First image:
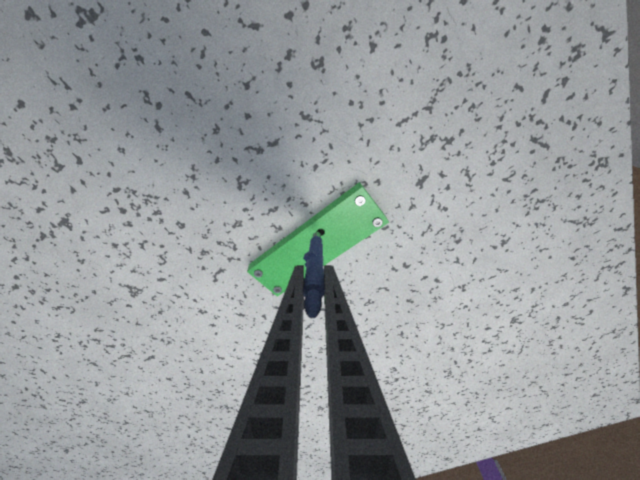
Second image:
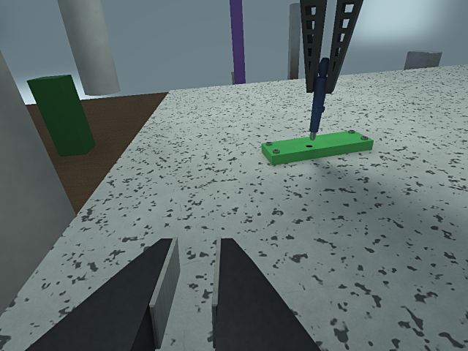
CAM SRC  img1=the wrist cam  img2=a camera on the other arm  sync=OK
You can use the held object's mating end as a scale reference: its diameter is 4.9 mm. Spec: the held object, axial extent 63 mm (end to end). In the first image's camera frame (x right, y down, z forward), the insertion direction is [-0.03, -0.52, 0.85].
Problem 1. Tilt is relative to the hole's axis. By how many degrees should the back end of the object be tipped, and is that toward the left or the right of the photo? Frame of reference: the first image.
4°, toward the right.
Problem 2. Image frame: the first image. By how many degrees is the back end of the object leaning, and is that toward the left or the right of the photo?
4°, toward the left.
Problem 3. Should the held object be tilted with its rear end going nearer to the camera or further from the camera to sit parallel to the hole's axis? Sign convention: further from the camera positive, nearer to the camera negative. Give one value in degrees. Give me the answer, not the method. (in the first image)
0
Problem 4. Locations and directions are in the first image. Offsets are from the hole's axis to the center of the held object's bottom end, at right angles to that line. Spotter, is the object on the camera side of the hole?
Yes
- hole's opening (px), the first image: (320, 232)
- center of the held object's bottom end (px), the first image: (316, 234)
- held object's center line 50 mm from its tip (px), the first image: (313, 293)
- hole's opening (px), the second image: (309, 146)
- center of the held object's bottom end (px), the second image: (312, 139)
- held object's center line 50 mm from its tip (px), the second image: (322, 76)
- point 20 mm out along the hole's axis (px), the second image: (310, 123)
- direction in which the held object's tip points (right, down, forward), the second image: [0.00, 0.86, 0.50]
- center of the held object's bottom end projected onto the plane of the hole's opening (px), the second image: (311, 147)
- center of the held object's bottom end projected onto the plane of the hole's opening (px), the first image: (316, 228)
